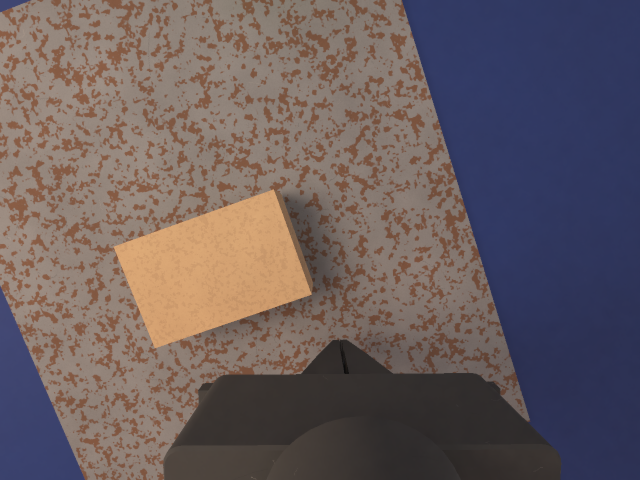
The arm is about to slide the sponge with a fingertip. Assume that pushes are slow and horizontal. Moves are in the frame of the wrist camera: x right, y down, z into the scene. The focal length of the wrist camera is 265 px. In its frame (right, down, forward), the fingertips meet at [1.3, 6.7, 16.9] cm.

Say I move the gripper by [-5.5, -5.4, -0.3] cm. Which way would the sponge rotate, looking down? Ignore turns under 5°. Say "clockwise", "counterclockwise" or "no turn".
counterclockwise

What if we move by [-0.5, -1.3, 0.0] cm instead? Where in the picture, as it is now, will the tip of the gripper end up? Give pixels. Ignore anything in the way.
[332, 325]

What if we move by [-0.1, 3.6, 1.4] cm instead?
[336, 390]

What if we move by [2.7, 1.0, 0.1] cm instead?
[381, 360]
